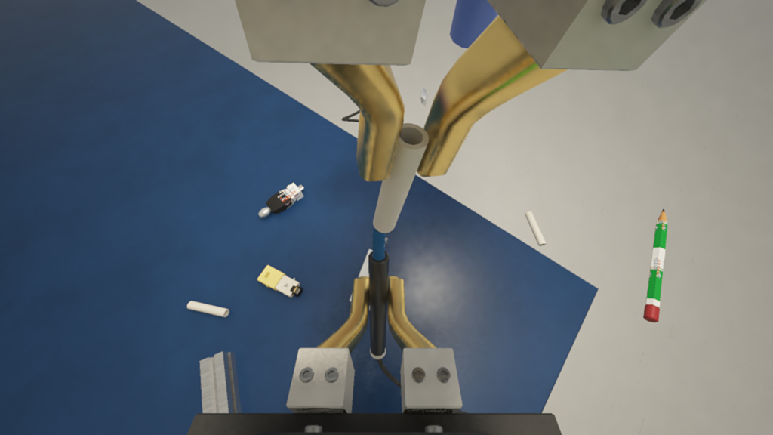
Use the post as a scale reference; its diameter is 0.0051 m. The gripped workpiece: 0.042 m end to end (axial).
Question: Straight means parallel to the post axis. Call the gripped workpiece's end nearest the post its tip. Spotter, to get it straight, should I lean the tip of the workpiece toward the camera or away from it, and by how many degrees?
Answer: Toward the camera, 26°
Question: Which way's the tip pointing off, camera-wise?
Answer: Away from the camera.
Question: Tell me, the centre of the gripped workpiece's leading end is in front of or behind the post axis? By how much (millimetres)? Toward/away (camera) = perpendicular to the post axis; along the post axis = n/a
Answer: 0.2 mm behind
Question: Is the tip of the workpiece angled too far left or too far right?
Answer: Too far left
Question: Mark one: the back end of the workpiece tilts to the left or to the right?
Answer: right
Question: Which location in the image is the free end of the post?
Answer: (378,228)
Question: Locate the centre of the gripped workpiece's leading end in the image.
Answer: (384,223)
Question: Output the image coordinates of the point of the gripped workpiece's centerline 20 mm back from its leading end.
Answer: (393,191)
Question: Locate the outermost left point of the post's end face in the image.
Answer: (373,228)
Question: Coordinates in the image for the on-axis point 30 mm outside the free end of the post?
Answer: (379,149)
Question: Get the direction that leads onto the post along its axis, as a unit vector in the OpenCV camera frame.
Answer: [-0.02, 0.82, 0.57]
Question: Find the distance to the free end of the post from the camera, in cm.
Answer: 9.6 cm
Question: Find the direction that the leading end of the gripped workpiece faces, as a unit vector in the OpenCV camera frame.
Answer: [-0.15, 0.48, 0.86]
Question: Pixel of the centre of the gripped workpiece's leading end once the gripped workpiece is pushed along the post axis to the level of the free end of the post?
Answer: (383,228)
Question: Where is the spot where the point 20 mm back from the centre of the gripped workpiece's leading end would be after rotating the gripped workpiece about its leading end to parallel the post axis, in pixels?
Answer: (385,172)
